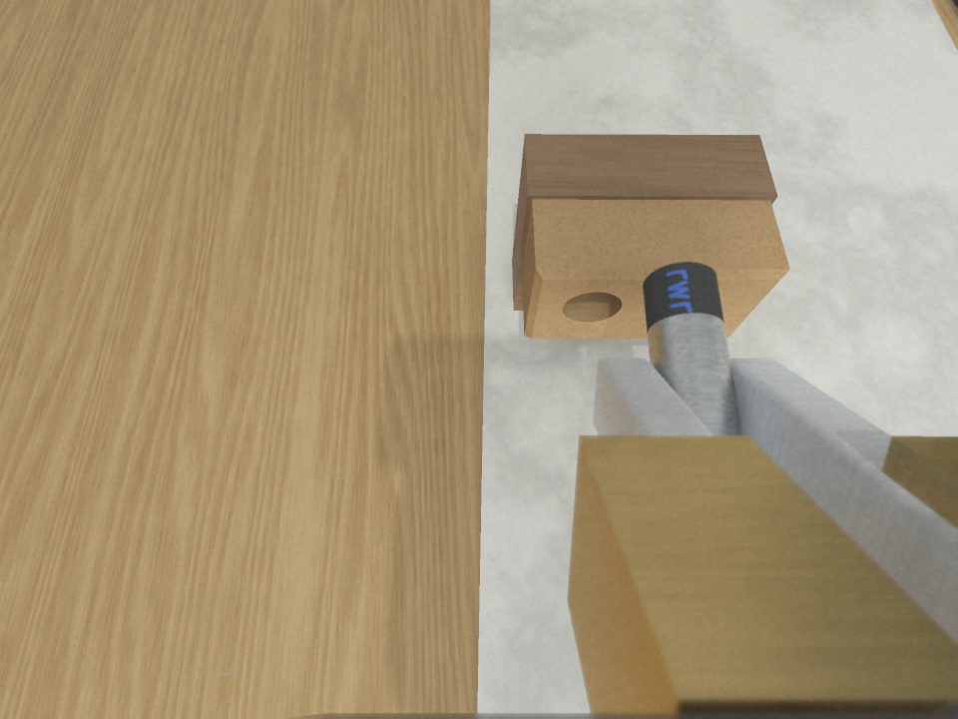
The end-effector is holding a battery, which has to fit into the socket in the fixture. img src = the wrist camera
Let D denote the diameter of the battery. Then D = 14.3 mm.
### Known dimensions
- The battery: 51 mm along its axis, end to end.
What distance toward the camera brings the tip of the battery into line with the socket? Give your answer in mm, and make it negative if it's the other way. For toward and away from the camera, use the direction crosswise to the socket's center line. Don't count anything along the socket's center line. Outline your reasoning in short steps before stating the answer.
Leading end at (678,281), socket at (592,307)
Gap along the axis ≈ 10.2 mm
Pushed straight in, it lands at (671,240)
Its miss has a component of 52.9 px toward the camera
Scale that way ≈ 2.27 px/mm
Offset = 52.9 / 2.27 = 23.3 mm
Answer: -23.3

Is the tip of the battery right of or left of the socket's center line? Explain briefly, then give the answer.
Leading end at (678,281), socket at (592,307)
Gap along the axis ≈ 10.2 mm
Pushed straight in, it lands at (671,240)
Its miss has a component of 87.0 px right
Scale that way ≈ 4.41 px/mm
Offset = 87.0 / 4.41 = 19.7 mm
Answer: right

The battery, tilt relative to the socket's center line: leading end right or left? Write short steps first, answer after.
Leading end at (678,281)
20 mm back along its center line: (690,369)
If it were straight, that would be at (695,370)
The difference has a component of 5.0 px left
At about 5.64 px/mm, that's 5.0 / 5.64 = 0.9 mm
Its rear end leans asin(0.9 / 20) = 3° that way, so its leading end points right
Answer: right
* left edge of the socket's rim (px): (562,312)
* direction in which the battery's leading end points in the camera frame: [0.05, -0.90, 0.43]
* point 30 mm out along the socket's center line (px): (603,417)
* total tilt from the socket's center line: 3°
